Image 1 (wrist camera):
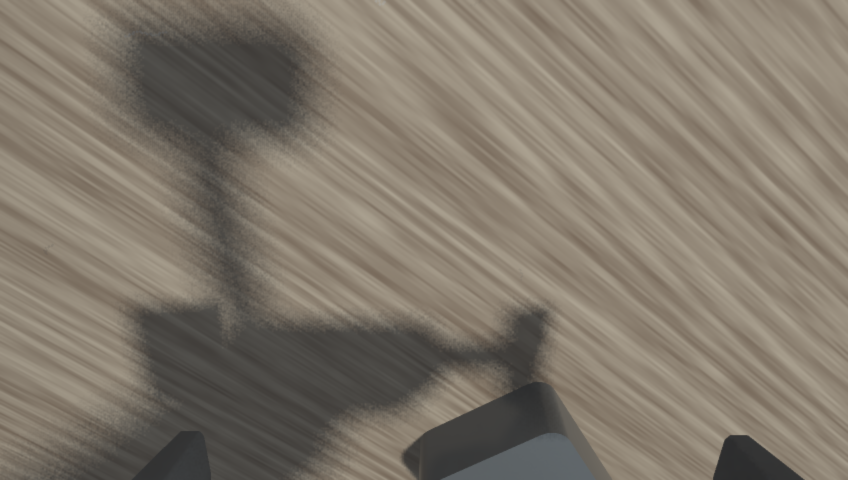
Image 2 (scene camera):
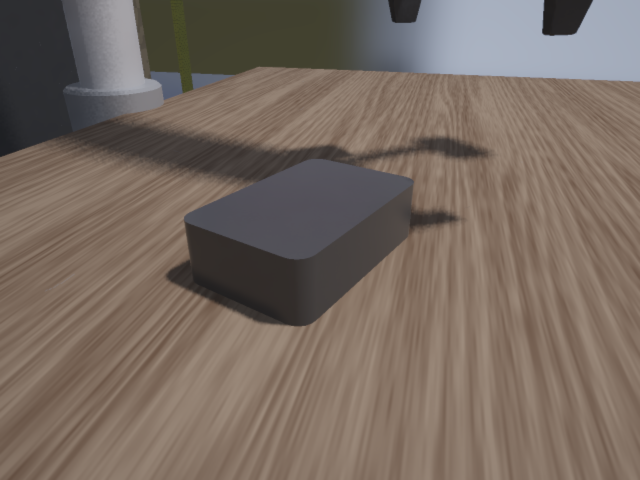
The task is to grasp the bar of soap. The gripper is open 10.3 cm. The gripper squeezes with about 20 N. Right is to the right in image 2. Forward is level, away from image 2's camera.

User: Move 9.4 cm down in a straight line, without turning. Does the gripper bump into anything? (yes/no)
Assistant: yes
